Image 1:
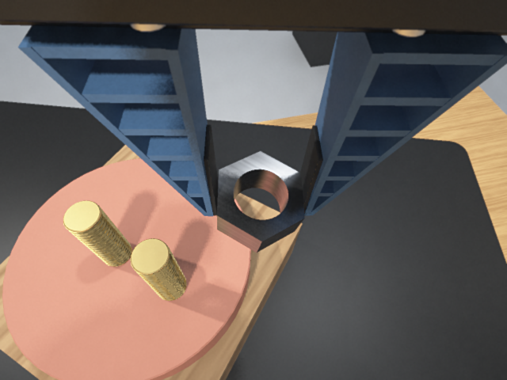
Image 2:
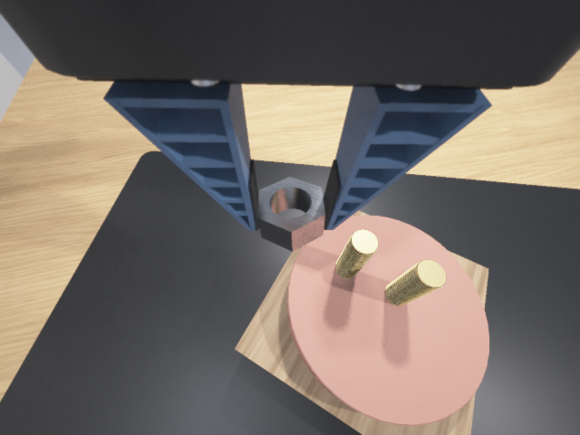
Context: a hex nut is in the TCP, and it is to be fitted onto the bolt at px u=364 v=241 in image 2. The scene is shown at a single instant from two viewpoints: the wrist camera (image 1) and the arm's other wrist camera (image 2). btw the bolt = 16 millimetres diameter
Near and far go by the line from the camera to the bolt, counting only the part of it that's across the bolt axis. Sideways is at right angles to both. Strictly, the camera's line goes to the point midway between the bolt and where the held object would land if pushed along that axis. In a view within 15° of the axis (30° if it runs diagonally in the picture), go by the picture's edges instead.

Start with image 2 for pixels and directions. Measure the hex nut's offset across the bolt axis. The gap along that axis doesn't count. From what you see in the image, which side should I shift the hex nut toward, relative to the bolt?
The right
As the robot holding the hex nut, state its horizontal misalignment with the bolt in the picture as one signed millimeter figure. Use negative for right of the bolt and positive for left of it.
+35.9 mm
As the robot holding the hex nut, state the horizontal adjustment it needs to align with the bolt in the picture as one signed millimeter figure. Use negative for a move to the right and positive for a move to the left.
-35.9 mm
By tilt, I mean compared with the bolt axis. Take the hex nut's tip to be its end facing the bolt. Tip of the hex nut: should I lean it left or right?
Left.
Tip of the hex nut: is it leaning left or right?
Right.
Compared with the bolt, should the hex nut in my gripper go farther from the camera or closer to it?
It should go farther from the camera.
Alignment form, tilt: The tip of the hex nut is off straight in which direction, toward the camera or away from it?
The tip is off straight by 5.4° toward the camera.
